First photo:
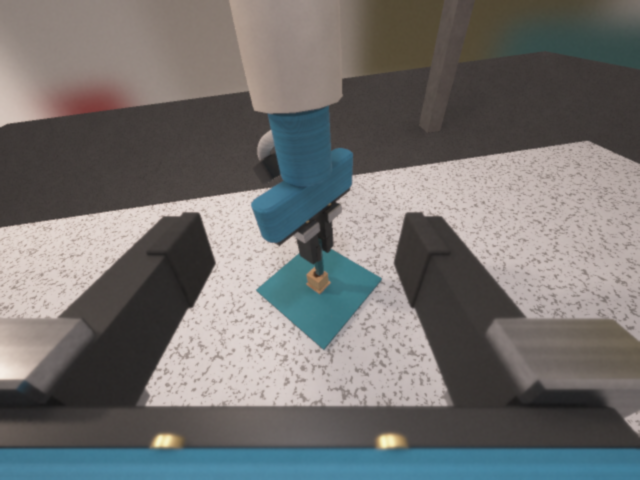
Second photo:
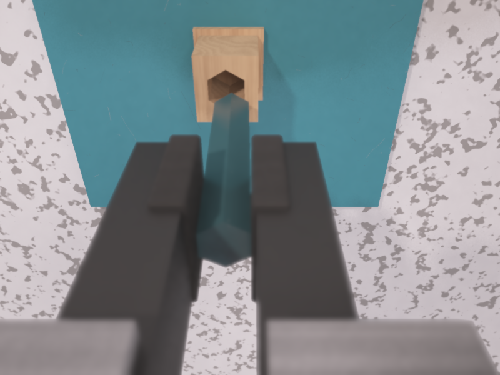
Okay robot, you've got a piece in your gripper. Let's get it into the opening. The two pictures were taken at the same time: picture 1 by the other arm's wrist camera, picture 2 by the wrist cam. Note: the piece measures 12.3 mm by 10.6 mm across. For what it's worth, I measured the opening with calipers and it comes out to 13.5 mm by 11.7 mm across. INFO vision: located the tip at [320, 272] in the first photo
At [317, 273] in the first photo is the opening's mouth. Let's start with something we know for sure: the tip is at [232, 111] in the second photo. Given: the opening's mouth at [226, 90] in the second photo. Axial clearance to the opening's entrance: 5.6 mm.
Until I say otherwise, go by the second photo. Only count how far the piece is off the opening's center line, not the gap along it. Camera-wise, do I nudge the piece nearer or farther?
nearer

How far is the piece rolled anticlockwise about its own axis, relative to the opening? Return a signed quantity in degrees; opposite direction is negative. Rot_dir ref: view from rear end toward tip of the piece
0.0

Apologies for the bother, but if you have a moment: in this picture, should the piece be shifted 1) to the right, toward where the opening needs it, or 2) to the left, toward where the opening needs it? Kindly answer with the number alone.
2

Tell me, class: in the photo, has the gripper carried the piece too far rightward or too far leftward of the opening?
It has carried it too far rightward.
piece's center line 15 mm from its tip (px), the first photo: [319, 265]
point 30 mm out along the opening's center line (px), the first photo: [315, 260]
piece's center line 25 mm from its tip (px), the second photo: [229, 152]
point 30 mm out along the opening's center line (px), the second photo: [220, 136]
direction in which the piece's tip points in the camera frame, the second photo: [-0.02, -0.58, 0.81]
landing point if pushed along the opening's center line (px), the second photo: [232, 103]
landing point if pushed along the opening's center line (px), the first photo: [320, 274]
